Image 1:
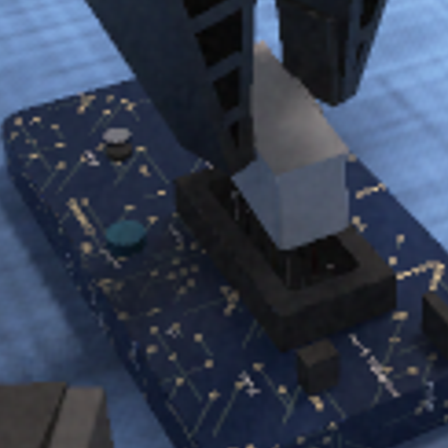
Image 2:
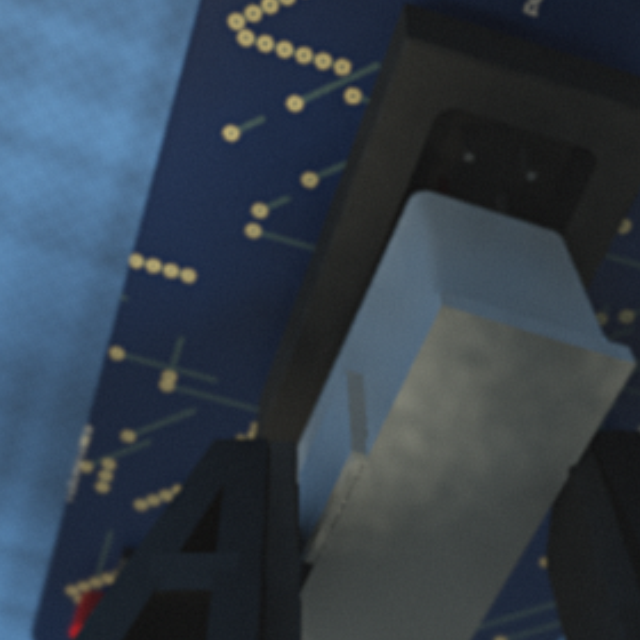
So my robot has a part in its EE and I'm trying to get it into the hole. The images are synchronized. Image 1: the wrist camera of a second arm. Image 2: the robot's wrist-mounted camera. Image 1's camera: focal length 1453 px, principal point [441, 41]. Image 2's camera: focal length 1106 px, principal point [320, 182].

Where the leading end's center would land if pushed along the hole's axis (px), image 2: [406, 345]
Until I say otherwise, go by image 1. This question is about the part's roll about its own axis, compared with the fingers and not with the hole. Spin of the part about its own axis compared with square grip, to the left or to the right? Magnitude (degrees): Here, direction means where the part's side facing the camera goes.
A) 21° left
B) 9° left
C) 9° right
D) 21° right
A
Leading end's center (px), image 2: [407, 383]
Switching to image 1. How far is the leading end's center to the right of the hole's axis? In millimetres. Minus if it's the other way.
-1
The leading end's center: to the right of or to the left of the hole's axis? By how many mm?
Left, 1 mm
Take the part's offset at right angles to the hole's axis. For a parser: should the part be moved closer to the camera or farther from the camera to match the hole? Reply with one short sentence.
It should be moved closer to the camera.
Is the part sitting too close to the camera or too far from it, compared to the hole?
Too far
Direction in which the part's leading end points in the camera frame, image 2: [-0.02, -0.45, 0.89]
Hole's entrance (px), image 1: [280, 223]
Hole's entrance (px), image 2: [443, 305]
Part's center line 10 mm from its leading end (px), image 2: [417, 455]
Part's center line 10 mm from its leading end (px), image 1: [271, 143]
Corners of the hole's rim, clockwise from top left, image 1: [203, 182], [270, 161], [362, 266], [291, 293]
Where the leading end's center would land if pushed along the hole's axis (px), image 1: [275, 205]
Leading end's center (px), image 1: [274, 182]
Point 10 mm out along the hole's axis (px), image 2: [449, 370]
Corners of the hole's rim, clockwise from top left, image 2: [440, 103], [603, 152], [446, 471], [307, 434]
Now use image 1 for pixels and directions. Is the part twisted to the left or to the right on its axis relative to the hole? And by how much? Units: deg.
Left, 3°
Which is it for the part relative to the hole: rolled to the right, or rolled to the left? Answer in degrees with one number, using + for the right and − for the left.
-3
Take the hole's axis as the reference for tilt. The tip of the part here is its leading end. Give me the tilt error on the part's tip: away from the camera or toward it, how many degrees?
Away from the camera, 4°
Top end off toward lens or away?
toward
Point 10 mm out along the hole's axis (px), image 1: [278, 182]
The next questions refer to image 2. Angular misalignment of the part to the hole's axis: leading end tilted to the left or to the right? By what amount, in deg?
Left, 4°
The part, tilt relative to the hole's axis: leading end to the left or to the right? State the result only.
Left
